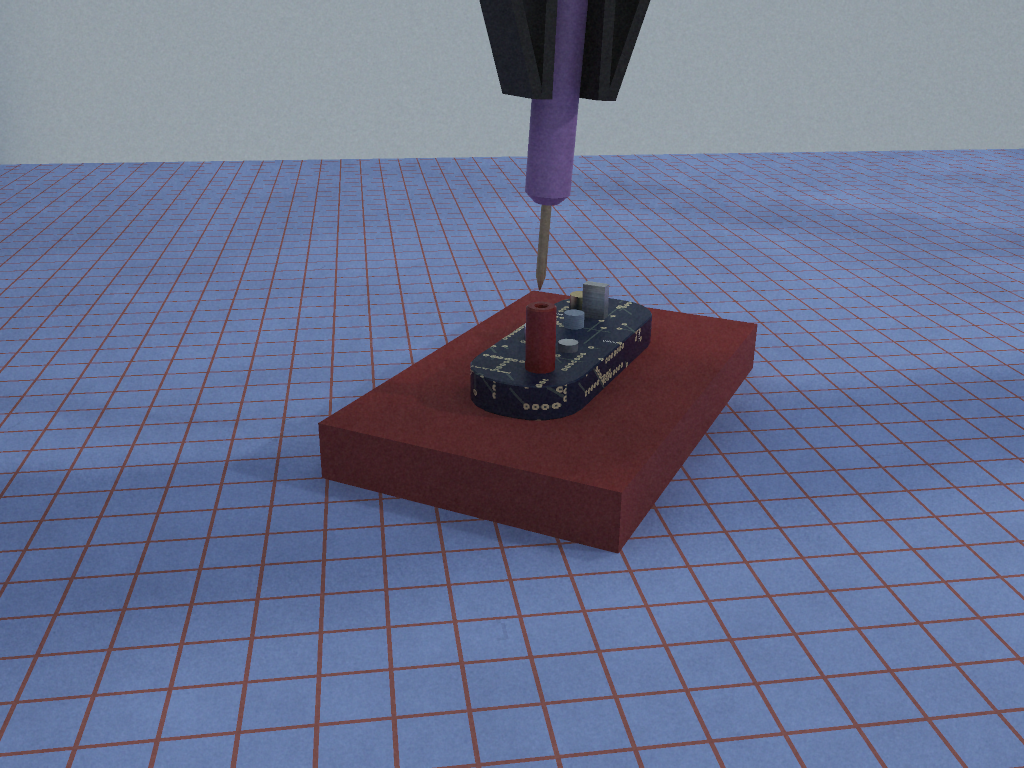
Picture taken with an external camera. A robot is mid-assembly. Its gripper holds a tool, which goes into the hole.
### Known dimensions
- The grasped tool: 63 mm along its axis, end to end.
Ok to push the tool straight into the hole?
No. Tilt the tool's top 3° to the left and 2° away from the viewer, pivoting on its lower end. Shift the tool 0.8 mm away from the viewer. Then slide it straight in.
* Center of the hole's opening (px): (541, 305)
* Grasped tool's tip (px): (539, 290)
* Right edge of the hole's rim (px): (547, 305)
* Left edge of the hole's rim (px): (535, 305)
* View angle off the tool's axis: 71°
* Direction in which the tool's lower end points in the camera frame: [-0.07, 0.91, 0.42]
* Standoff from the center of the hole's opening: 3.7 mm
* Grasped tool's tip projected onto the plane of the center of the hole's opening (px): (539, 306)
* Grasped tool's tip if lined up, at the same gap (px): (541, 289)
